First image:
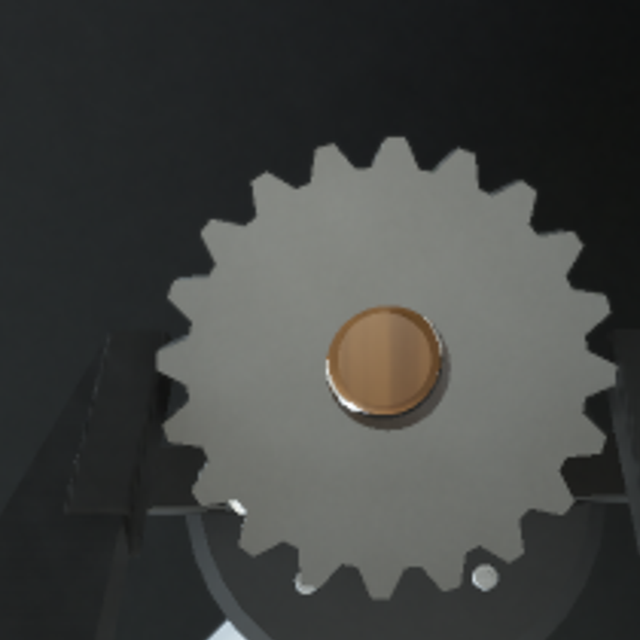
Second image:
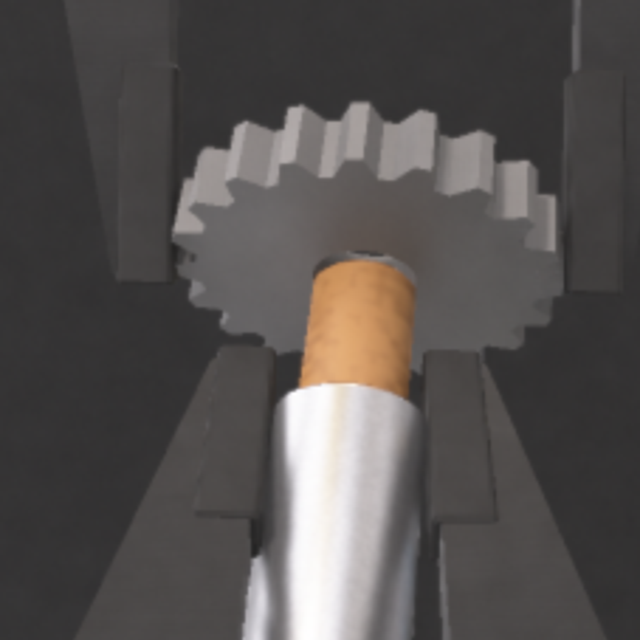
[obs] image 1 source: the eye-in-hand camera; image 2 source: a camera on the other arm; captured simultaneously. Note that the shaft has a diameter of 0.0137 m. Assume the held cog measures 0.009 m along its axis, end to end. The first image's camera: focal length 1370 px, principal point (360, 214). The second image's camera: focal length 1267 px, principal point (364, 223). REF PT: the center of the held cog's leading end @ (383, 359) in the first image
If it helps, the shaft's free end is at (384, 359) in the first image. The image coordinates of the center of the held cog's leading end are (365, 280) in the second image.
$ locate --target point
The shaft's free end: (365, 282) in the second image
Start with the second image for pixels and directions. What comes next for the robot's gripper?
It's lined up and straight, so slide it straight on.
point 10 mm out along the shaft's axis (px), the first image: (389, 369)
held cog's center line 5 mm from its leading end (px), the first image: (386, 364)
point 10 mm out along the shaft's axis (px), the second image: (372, 221)
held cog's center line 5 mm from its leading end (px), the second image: (368, 249)
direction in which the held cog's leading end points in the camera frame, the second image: [-0.09, 0.81, -0.57]
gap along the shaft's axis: 0.3 mm
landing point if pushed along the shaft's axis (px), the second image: (365, 282)
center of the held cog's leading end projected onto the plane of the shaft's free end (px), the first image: (383, 359)
